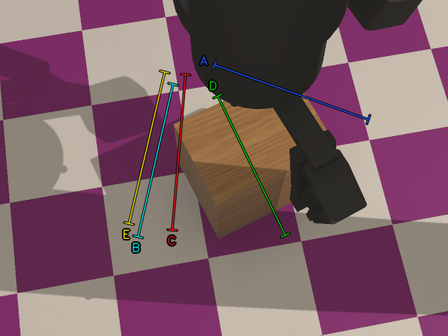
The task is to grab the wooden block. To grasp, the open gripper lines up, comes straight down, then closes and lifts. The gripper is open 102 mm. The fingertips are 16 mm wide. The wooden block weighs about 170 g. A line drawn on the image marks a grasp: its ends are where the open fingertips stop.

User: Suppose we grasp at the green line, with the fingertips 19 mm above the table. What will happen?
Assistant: It's held firmly, and lifts cleanly.
